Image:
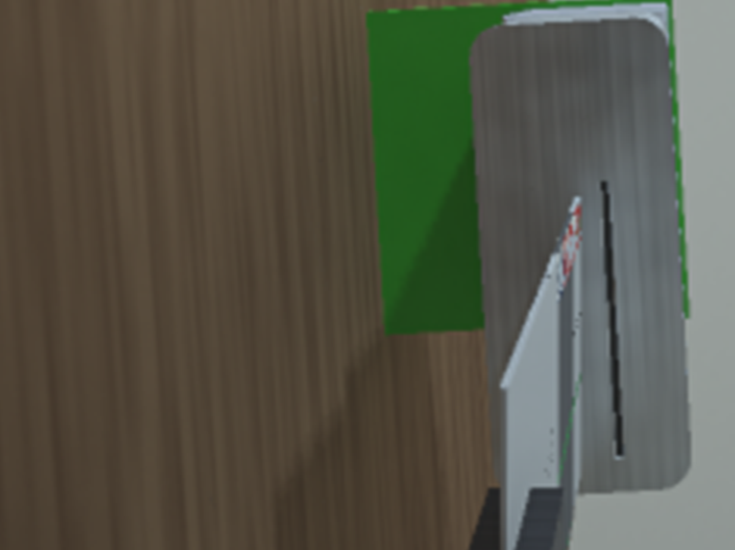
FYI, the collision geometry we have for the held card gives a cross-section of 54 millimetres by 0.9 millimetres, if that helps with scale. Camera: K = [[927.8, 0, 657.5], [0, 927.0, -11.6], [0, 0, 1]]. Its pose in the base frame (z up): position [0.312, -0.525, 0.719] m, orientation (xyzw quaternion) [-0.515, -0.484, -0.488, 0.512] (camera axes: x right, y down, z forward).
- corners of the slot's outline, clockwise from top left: (600, 185), (608, 185), (623, 452), (615, 453)
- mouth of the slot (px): (612, 319)

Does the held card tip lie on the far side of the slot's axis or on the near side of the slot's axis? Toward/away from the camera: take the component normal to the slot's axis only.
far side

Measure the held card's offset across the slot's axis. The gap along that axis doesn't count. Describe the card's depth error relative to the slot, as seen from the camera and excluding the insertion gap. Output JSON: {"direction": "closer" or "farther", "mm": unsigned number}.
{"direction": "farther", "mm": 3}

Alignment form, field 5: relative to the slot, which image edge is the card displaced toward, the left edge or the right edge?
Left edge

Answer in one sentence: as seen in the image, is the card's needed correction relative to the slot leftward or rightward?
Its needed correction is rightward.

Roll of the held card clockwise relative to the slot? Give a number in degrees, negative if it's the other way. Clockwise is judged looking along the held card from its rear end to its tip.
3

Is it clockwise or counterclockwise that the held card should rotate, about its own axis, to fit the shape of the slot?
counterclockwise
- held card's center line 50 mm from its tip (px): (546, 469)

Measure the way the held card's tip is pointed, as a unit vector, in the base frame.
[0.01, 1.00, 0.00]
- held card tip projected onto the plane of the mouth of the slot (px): (578, 330)
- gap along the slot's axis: 3 mm
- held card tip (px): (577, 335)
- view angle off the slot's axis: 20 degrees

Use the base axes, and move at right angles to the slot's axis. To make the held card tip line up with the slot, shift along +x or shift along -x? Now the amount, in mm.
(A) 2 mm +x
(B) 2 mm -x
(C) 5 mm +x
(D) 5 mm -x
B
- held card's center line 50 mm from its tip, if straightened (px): (547, 471)

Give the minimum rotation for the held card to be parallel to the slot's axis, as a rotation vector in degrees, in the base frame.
[0, 0, 0]
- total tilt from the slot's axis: 0 degrees
